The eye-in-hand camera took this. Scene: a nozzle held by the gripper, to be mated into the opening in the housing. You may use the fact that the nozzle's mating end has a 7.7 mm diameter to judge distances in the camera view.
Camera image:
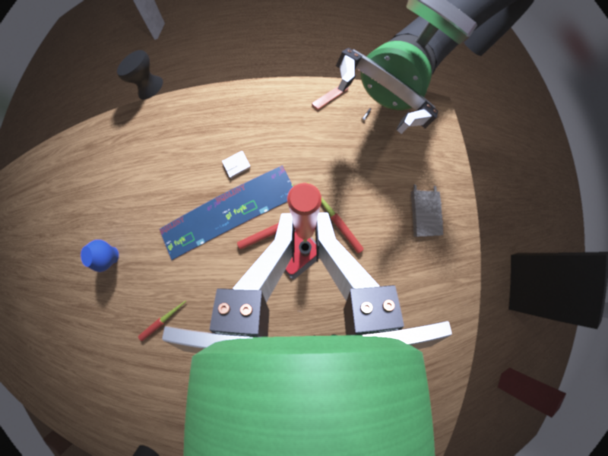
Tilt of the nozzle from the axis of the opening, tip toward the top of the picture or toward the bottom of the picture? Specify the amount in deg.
0°
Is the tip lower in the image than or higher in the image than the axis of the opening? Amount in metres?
lower, 0.0001 m
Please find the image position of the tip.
[305, 241]
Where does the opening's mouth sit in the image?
[305, 247]
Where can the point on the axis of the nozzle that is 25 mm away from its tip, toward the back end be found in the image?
[305, 237]
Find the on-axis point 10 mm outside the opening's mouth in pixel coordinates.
[305, 245]
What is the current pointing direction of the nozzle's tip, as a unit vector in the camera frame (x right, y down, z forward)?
[0.00, 0.19, 0.98]
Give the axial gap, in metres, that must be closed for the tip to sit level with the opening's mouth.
Hard to tell when looking along the axis: roughly 0.0320 to 0.0550 m. A side view would help.
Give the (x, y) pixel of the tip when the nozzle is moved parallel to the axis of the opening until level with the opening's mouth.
[305, 247]
